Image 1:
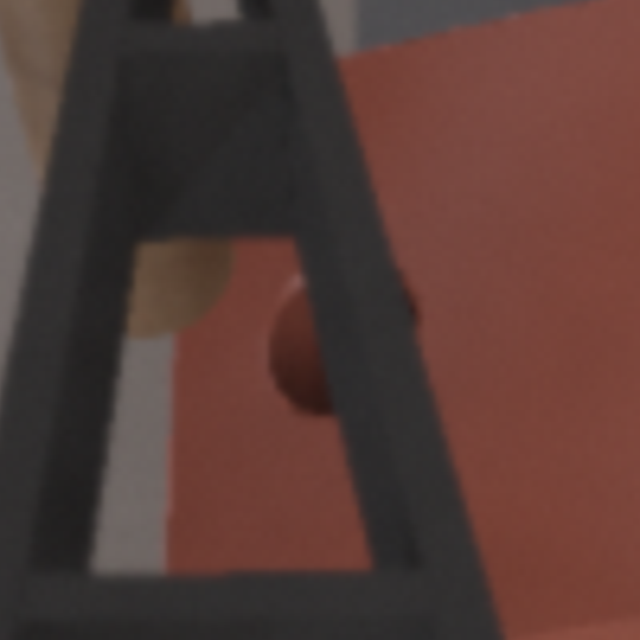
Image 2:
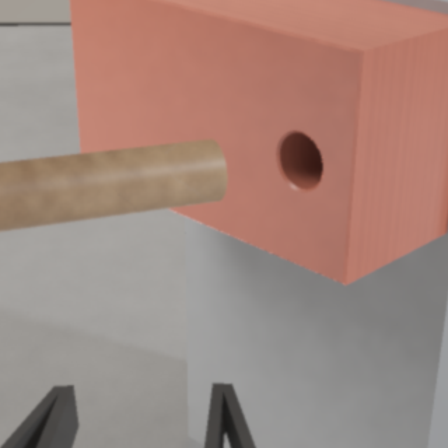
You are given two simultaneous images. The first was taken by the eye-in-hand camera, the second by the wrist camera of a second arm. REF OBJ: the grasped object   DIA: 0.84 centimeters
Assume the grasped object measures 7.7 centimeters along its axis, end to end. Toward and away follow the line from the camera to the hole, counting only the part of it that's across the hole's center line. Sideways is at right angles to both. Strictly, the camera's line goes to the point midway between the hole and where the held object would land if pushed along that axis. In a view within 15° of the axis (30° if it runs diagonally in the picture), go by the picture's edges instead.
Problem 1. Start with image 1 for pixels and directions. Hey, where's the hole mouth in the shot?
(339, 335)

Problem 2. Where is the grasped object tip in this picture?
(149, 258)

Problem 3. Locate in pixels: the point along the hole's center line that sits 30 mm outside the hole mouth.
(80, 79)

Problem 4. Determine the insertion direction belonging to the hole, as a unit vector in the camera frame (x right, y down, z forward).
[0.36, 0.57, 0.73]

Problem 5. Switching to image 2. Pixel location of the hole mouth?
(299, 161)

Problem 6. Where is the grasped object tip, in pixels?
(214, 170)

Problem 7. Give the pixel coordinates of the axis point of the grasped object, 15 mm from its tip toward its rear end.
(107, 183)

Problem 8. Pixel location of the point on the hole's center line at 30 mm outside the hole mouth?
(149, 217)

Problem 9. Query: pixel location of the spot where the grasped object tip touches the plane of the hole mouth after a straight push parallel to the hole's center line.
(307, 137)

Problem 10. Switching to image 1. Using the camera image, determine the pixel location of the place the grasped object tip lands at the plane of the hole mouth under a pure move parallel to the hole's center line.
(314, 412)

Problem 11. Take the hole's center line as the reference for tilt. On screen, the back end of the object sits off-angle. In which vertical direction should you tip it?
Down

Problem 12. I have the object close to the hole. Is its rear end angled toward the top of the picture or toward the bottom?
Top

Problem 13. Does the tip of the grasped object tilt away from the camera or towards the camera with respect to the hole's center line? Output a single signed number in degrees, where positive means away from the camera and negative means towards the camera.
15.1

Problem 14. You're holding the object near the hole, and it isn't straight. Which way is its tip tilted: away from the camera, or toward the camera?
away

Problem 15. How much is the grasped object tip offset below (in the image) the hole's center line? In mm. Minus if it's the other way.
4

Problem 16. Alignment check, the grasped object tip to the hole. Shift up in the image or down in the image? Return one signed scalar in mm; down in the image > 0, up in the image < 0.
-4
